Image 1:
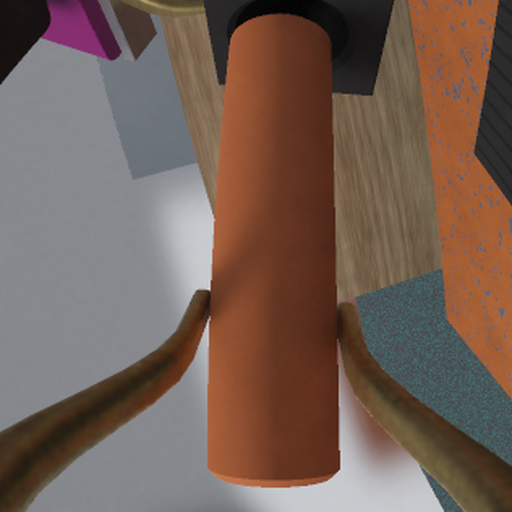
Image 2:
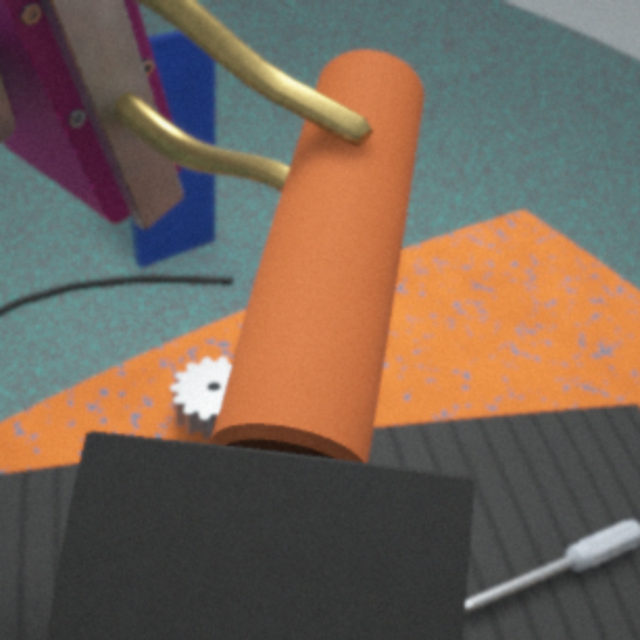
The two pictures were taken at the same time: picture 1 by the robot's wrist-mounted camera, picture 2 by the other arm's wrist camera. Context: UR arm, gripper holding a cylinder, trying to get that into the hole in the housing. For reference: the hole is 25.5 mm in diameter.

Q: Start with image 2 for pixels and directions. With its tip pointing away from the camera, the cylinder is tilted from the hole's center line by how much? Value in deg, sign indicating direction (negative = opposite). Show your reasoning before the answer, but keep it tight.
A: Tip at [285, 468]
50 mm back along its center line: [344, 202]
If it were straight, that would be at [329, 186]
The difference has a component of 12.5 px further from the camera
At about 3.72 px/mm, that's 12.5 / 3.72 = 3.4 mm
Its back end leans asin(3.4 / 50) = 4° that way, so its tip points nearer to the camera
=> -4
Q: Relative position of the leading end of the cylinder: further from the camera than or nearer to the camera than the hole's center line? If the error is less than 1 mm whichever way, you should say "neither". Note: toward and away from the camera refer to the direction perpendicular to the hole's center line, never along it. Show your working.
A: Image 2: tip at [285, 468], hole at [301, 495]
Image 1: tip at [280, 41], hole at [291, 39]
Let g be the gap along the axis, d the offset away from image 2's camera, and s the offset to the right in image 2
s ≈ -2.6 mm
In image 2 it looks 3.3 mm out along the axis: 0.97 g - 0.25 d = 3.3
In image 1 it looks -2.2 mm across the axis (right is positive): 0.99 d + 0.13 s = -2.2
Solving: g = 2.9 mm, d = -1.9 mm
=> Nearer
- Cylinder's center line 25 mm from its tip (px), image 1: [276, 146]
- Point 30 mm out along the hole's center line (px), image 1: [277, 158]
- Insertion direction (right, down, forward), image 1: [0.05, -0.88, 0.47]
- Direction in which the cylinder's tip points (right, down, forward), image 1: [-0.02, -0.91, 0.42]
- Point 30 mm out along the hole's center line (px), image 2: [327, 307]
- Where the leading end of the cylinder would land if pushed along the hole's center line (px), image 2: [282, 489]
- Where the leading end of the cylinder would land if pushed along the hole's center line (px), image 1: [282, 31]
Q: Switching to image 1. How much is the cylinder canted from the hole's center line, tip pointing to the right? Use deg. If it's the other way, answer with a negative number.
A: -4
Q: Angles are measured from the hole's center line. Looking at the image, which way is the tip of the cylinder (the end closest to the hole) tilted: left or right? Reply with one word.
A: left
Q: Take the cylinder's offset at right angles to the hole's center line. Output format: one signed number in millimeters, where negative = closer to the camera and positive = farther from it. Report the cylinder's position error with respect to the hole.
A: -2.3
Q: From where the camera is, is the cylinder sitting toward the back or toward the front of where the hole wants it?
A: front
